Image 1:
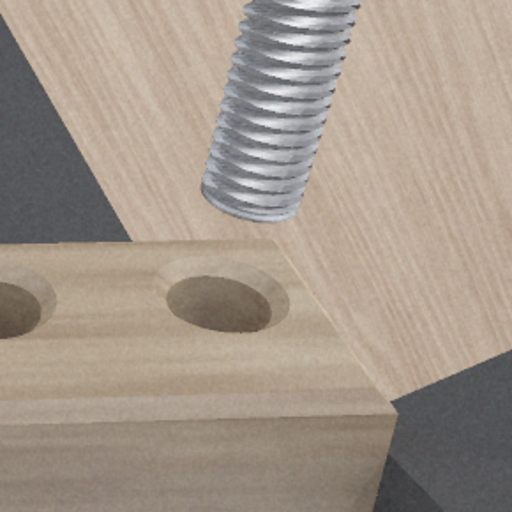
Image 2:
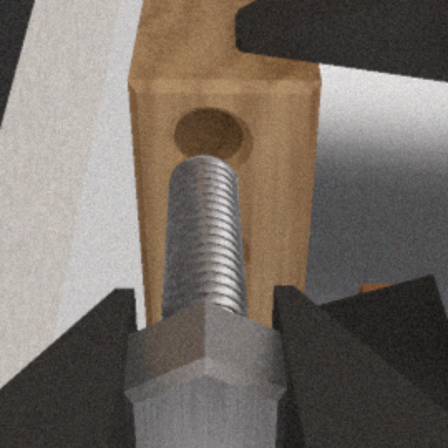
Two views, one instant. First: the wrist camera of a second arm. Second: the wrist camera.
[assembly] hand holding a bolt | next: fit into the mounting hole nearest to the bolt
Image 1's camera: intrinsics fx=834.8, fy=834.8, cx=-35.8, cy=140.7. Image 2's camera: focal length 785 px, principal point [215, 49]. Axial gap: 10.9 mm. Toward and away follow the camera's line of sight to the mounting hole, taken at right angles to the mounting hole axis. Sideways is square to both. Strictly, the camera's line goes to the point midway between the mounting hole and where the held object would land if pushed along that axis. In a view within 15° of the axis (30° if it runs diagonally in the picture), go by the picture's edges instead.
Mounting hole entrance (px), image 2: [208, 142]
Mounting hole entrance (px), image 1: [219, 292]
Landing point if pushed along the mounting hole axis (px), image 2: [205, 134]
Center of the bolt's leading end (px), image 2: [203, 182]
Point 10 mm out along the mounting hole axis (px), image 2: [206, 187]
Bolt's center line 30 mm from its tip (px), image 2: [205, 350]
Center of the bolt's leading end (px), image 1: [248, 199]
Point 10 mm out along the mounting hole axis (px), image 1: [231, 209]
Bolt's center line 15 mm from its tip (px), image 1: [285, 60]
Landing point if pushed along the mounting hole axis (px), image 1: [234, 289]

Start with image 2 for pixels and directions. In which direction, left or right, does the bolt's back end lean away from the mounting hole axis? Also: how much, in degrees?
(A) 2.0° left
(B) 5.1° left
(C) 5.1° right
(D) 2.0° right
D

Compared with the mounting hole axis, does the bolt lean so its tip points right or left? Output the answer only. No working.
Left

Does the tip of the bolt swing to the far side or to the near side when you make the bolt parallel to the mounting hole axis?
Near side
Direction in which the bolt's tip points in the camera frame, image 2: [-0.02, -0.45, 0.89]

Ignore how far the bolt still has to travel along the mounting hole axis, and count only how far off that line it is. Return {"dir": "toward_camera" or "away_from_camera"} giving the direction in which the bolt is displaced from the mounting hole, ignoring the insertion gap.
{"dir": "toward_camera"}

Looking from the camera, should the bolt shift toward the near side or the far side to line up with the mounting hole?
Far side
